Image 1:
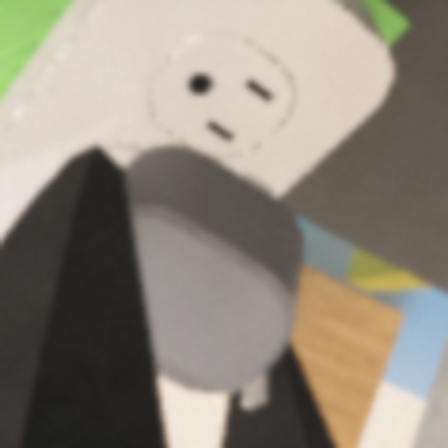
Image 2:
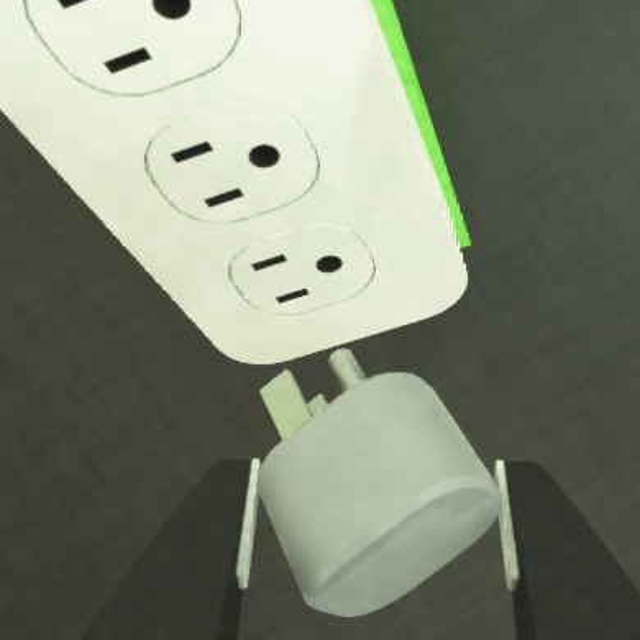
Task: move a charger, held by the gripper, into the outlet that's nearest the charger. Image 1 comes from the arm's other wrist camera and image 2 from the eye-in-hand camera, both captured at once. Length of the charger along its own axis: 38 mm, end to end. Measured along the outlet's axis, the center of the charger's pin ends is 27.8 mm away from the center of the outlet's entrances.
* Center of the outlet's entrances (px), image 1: (221, 99)
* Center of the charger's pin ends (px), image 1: (217, 192)
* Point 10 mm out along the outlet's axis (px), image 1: (225, 126)
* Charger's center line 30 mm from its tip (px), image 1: (185, 279)
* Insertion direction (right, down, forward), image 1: [-0.05, -0.68, 0.73]
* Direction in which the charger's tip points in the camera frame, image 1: [0.19, -0.50, 0.85]
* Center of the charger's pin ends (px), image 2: (313, 375)
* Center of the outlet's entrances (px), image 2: (303, 272)
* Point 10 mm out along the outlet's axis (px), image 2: (307, 310)
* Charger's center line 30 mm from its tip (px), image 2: (386, 509)
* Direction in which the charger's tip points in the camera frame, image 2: [-0.44, -0.62, 0.65]
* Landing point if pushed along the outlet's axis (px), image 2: (301, 261)
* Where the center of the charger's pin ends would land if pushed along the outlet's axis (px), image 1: (207, 108)
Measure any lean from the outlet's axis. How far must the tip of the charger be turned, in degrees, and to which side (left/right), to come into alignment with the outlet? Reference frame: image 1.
12.0 degrees, left
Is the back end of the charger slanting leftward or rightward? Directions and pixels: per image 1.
It slants leftward.
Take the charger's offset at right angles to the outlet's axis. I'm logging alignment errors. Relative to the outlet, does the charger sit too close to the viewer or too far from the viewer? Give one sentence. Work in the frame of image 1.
It sits too far from the viewer.
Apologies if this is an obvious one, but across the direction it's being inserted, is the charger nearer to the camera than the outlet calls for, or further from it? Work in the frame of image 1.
further
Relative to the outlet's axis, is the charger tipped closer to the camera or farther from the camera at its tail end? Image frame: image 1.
Closer
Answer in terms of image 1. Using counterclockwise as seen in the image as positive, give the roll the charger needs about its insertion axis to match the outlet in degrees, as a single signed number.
-9.7
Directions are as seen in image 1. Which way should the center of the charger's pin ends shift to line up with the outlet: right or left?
Right
